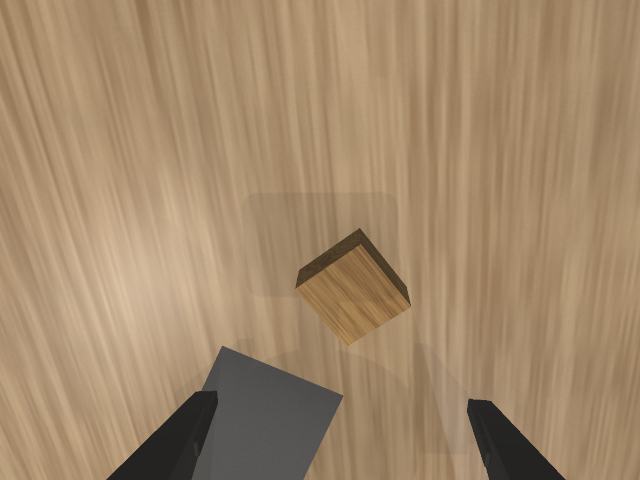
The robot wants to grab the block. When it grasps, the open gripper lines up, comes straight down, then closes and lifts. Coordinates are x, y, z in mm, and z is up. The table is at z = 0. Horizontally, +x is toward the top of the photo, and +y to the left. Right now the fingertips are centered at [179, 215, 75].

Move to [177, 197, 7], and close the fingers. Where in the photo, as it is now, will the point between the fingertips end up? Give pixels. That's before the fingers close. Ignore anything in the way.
[389, 286]

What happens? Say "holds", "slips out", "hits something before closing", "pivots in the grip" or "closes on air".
hits something before closing

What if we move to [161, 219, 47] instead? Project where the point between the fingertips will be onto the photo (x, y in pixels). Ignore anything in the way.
[331, 384]

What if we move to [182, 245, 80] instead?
[224, 400]

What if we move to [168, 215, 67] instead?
[340, 412]

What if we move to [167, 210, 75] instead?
[358, 436]

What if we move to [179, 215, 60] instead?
[342, 363]

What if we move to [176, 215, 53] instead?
[341, 359]
